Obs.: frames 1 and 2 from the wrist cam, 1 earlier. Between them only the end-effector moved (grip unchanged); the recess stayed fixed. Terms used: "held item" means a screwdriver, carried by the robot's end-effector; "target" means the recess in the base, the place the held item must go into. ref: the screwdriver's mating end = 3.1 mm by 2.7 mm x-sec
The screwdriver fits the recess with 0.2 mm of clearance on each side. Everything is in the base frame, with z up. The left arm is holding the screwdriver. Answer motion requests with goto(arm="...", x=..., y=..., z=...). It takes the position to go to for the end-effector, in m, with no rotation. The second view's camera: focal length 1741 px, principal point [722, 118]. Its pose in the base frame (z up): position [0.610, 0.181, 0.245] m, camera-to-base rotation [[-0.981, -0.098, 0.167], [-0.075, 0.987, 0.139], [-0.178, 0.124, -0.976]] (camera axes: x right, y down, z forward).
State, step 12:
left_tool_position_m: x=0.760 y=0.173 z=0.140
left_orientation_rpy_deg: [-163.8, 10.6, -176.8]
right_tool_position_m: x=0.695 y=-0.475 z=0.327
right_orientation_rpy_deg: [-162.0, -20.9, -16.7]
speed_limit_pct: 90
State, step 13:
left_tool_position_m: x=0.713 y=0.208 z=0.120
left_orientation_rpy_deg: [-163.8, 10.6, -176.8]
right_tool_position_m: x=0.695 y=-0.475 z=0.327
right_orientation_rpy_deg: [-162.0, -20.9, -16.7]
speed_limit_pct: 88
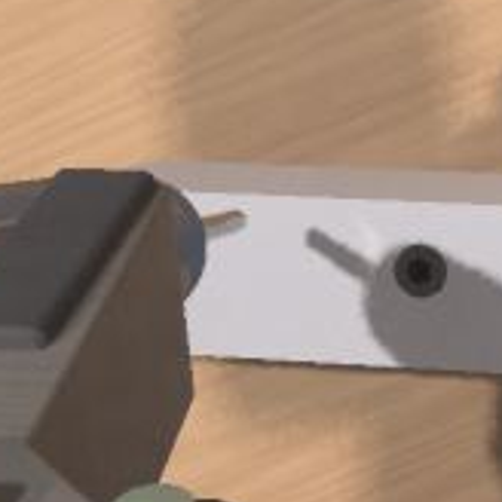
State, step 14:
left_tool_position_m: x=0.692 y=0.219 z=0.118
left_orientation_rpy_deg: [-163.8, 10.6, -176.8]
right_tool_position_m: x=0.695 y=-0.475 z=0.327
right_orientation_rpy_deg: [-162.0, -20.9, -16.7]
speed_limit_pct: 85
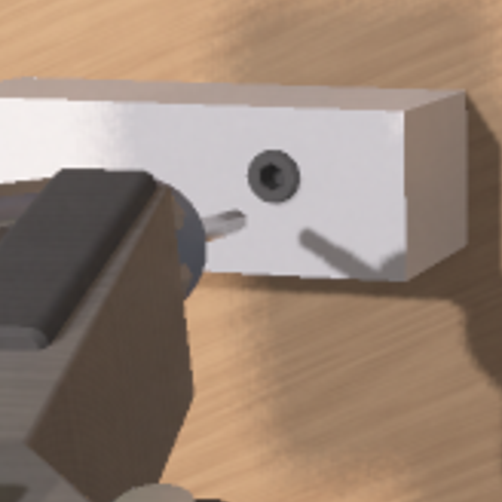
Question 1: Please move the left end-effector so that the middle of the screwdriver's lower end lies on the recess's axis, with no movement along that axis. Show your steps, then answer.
Now at x=0.692 y=0.219 z=0.118
Move by x=0.002 y=-0.003 z=0.000
x: 0.692 + 0.002 = 0.694
y: 0.219 - 0.003 = 0.216
z: 0.118 + 0.000 = 0.118
Answer: goto(arm="left", x=0.694, y=0.216, z=0.118)

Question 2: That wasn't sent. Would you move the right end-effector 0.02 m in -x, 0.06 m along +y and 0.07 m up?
goto(arm="right", x=0.675, y=-0.415, z=0.397)
